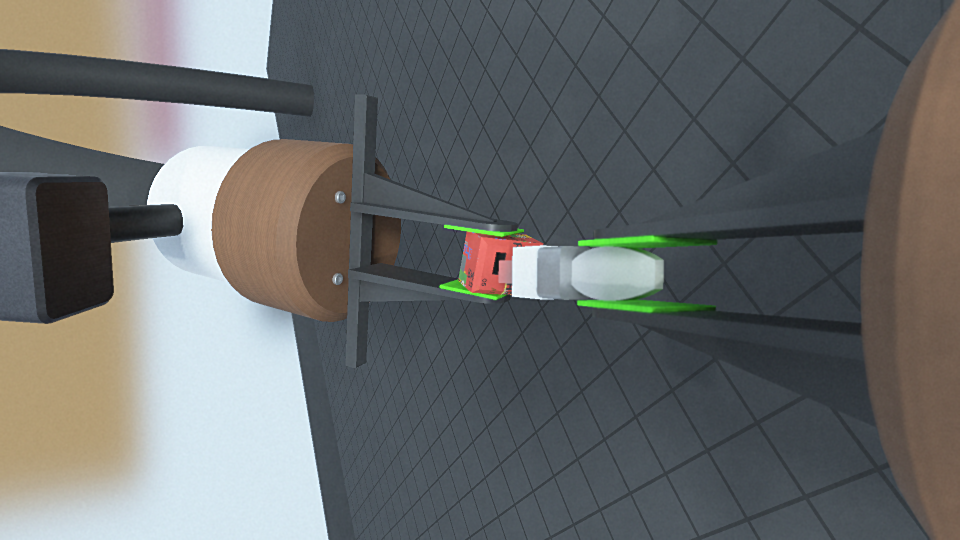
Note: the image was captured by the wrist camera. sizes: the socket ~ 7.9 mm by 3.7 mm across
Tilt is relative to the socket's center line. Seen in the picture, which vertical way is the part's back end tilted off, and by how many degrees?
Up, 16°
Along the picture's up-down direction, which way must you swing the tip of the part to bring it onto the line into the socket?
Upward
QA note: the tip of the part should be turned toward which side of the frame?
Right
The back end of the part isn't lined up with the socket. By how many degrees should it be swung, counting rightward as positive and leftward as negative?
-7°
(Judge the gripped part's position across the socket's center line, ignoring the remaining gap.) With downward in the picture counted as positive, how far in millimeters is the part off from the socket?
+1.8 mm
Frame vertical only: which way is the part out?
Toward the bottom
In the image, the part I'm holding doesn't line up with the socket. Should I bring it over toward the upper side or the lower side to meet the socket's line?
upper
